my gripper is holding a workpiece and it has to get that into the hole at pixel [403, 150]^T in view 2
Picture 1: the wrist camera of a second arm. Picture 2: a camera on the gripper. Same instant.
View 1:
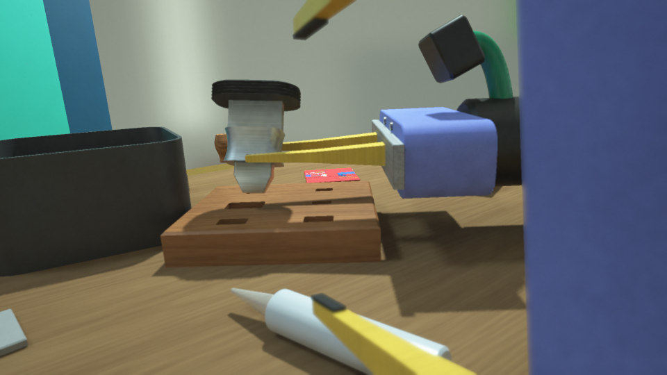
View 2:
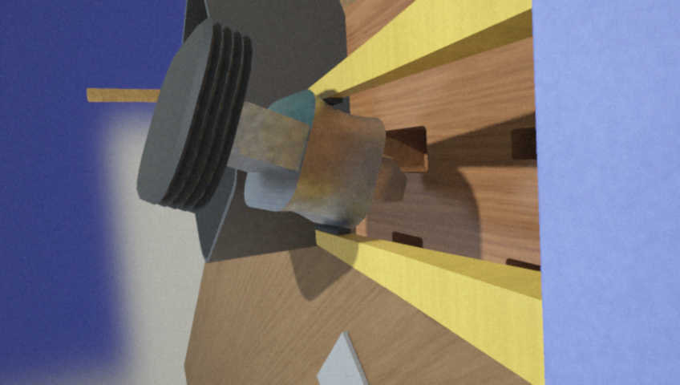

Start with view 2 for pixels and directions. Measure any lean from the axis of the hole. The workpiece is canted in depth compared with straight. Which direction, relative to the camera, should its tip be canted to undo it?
Toward the camera
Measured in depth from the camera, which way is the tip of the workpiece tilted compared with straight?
Away from the camera
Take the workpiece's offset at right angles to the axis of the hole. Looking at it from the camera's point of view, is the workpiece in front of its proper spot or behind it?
front
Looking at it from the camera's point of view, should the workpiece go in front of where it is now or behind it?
behind
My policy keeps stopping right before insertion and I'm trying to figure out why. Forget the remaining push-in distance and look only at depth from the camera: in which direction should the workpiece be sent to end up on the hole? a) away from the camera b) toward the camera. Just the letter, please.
a
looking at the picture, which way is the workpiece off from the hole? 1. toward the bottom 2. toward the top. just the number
1
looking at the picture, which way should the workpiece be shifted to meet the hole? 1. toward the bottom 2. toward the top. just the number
2
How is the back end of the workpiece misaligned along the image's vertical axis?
Tilted up
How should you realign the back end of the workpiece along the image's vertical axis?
Tilt it down
